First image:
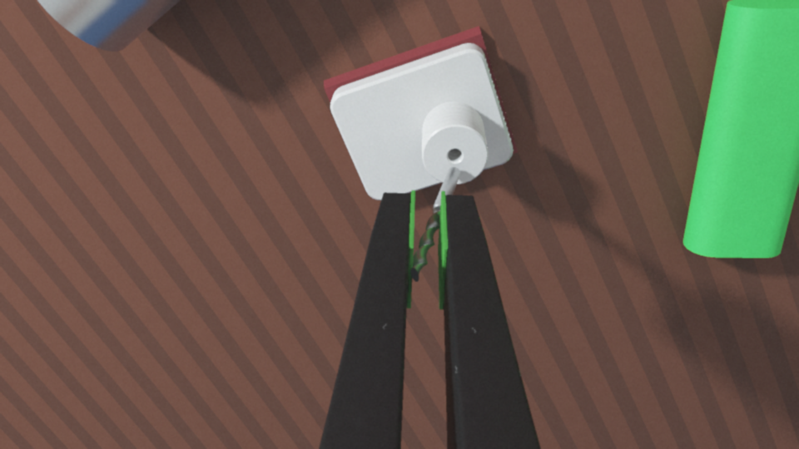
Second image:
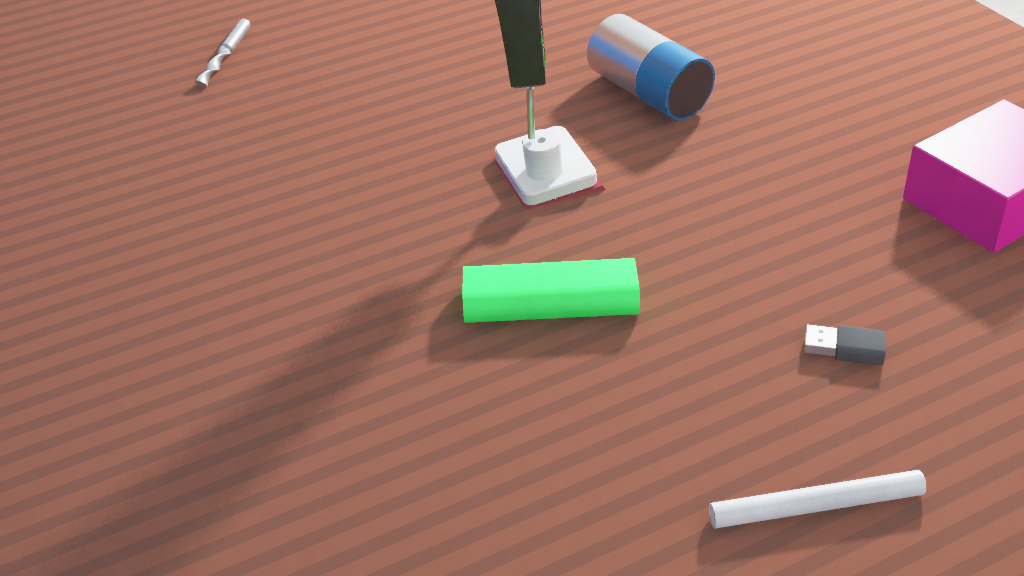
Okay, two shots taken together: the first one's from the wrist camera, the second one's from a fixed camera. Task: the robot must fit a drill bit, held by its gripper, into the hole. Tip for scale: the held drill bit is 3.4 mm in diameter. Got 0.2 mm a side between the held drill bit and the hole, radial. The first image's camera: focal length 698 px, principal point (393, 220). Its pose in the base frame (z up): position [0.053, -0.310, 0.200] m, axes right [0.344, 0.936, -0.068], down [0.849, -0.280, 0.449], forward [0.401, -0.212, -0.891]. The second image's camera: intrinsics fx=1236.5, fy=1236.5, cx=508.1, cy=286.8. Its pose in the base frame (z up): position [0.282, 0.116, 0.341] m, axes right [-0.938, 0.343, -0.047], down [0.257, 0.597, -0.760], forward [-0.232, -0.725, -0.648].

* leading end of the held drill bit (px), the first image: (454, 172)
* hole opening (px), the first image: (455, 155)
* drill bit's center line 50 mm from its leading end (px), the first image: (419, 262)
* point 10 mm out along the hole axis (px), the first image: (456, 172)
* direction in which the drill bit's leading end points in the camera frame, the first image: [0.22, -0.43, 0.88]
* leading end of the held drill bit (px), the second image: (531, 138)
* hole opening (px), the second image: (541, 139)
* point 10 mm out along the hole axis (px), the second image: (538, 121)
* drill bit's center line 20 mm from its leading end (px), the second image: (530, 97)
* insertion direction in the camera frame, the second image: [0.12, 0.74, 0.66]
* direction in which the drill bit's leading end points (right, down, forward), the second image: [0.04, 0.85, 0.53]
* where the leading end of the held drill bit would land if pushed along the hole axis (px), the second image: (531, 140)
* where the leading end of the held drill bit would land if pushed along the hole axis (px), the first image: (454, 170)

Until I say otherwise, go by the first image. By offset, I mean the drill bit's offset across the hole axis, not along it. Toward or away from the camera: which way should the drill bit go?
Toward the camera

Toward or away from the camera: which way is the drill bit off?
Away from the camera

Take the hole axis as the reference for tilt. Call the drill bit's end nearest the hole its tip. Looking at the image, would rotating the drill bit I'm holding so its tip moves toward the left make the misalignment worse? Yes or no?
No

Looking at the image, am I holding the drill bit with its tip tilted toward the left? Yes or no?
No

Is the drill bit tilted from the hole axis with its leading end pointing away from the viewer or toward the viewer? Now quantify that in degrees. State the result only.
away, 6 degrees

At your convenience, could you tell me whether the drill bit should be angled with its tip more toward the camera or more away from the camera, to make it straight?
Toward
